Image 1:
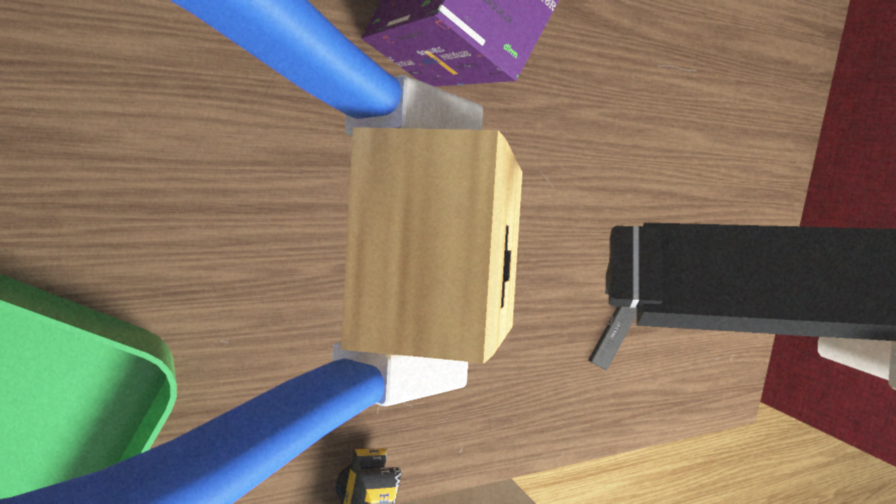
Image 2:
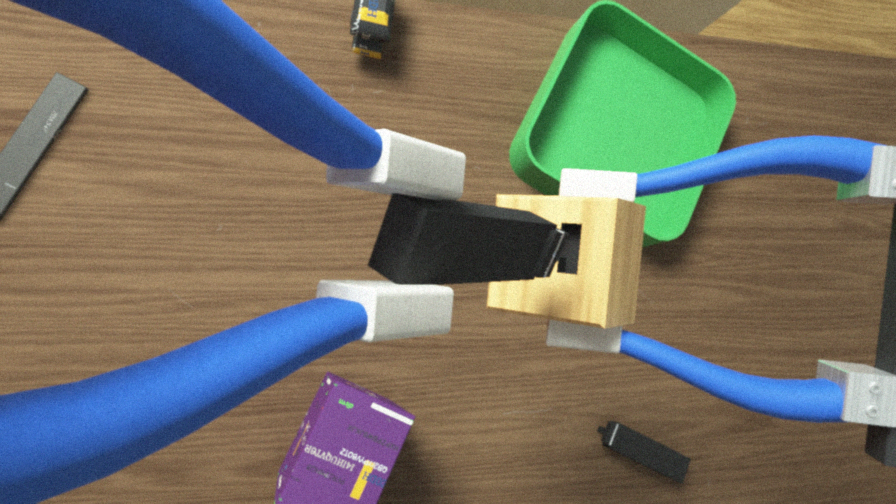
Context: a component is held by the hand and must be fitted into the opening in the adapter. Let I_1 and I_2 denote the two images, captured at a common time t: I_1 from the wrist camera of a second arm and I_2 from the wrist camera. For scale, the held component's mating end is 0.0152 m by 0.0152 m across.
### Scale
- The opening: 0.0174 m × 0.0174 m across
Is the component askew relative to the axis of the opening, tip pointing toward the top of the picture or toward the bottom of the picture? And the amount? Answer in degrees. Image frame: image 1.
1 deg down
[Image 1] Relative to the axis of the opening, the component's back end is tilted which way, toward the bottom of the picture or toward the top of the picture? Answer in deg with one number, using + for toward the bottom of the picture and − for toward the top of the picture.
-1
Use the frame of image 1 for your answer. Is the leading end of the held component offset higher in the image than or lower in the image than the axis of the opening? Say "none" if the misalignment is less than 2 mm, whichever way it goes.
none
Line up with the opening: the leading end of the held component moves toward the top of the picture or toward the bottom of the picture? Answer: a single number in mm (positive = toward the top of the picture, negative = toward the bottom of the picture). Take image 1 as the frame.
+0.2
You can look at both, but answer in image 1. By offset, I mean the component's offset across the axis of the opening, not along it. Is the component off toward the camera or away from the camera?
toward the camera
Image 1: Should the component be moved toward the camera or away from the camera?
away from the camera
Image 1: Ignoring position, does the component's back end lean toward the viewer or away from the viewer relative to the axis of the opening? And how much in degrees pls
0 deg
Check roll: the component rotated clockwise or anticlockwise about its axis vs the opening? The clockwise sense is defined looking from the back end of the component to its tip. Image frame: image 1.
clockwise
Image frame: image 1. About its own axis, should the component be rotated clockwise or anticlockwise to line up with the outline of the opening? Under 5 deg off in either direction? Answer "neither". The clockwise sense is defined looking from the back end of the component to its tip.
anticlockwise
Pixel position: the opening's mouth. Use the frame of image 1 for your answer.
(507, 266)
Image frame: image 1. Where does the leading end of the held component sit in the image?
(608, 273)
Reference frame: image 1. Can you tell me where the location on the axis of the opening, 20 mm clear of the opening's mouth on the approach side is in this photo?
(599, 272)
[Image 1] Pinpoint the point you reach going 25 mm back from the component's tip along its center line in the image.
(737, 279)
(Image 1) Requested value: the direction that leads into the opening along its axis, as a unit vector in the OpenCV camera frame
[-0.98, -0.07, 0.19]
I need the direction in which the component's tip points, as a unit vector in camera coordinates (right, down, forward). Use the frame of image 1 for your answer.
[-0.98, -0.04, 0.20]
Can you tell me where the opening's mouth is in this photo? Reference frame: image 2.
(556, 247)
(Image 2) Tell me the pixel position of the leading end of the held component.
(540, 245)
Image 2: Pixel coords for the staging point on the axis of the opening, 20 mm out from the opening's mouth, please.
(528, 244)
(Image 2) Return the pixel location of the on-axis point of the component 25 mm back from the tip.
(500, 243)
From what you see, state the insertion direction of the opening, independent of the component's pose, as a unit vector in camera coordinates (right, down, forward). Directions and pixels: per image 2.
[0.60, 0.02, 0.80]
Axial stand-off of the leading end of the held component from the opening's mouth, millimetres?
21.5 mm
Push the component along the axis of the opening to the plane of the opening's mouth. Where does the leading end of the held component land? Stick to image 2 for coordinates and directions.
(569, 248)
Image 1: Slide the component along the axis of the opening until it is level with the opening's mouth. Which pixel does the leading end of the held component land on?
(504, 266)
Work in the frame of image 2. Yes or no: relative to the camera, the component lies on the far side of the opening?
No
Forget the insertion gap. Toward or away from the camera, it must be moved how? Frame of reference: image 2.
Away from the camera
